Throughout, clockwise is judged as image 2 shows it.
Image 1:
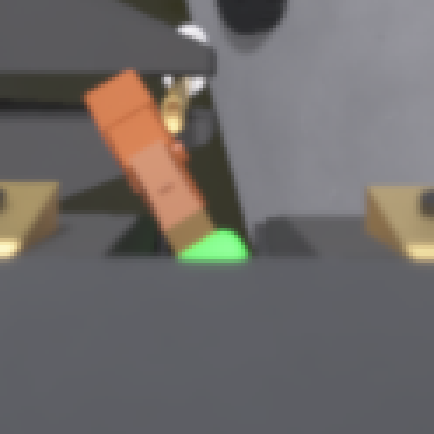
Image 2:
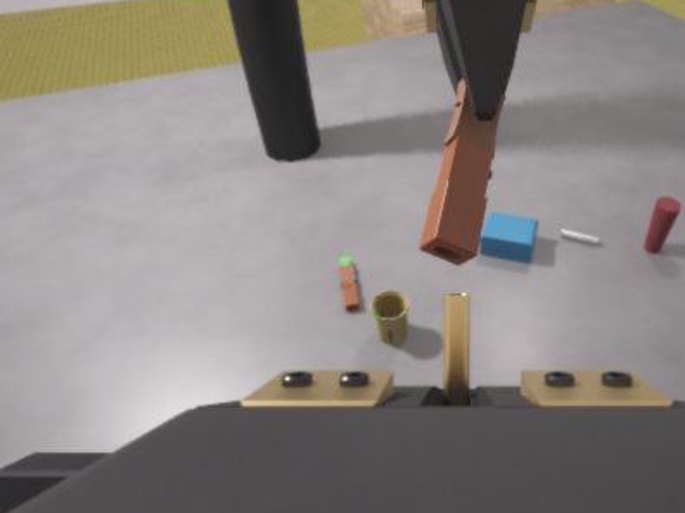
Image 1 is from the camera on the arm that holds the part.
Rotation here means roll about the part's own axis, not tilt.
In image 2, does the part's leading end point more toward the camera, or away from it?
Toward
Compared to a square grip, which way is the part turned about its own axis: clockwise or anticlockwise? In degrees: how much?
27° clockwise
